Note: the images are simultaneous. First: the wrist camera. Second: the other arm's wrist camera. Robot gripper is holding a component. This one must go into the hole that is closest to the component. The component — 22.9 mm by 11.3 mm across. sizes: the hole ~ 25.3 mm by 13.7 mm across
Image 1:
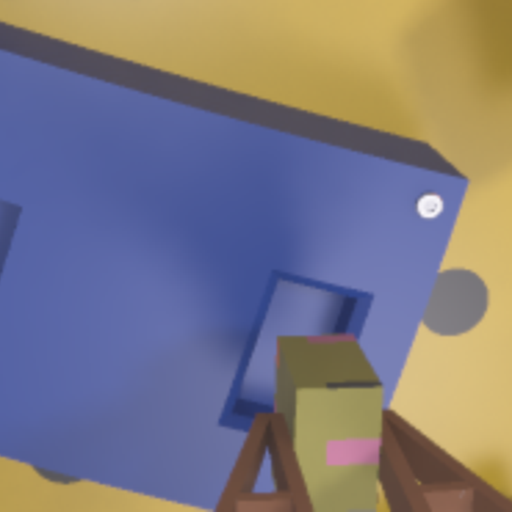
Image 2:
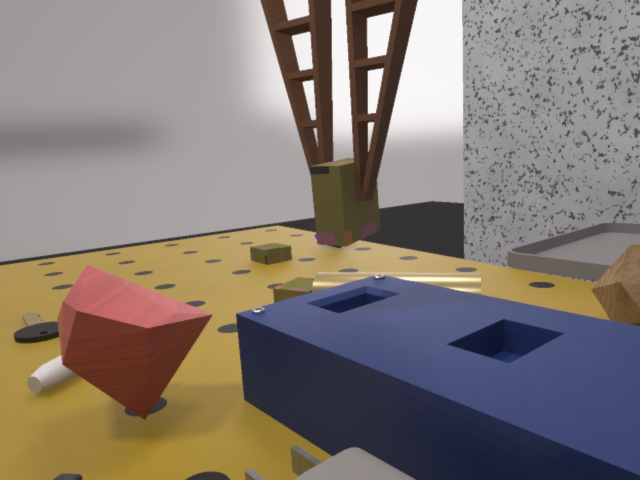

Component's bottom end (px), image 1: (312, 406)
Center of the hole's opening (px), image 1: (295, 361)
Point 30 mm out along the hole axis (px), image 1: (321, 433)
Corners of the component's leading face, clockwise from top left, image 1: (276, 335), (352, 334), (346, 473), (271, 475)
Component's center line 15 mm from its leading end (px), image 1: (325, 440)
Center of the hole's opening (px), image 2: (353, 298)
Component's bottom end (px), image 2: (349, 237)
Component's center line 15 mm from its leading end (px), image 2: (346, 193)
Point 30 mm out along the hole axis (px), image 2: (349, 213)
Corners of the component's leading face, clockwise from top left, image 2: (317, 244), (353, 228), (380, 230), (346, 246)
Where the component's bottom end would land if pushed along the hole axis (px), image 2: (353, 299)
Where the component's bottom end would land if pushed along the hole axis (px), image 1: (294, 355)
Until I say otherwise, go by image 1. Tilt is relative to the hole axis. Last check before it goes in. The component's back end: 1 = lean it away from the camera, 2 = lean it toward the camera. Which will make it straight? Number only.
1
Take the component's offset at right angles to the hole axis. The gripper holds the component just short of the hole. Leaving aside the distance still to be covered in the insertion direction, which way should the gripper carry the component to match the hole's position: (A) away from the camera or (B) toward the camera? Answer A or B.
A
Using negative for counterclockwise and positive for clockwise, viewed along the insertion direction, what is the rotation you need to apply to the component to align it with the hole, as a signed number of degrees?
+16°
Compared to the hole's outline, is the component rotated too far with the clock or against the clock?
against
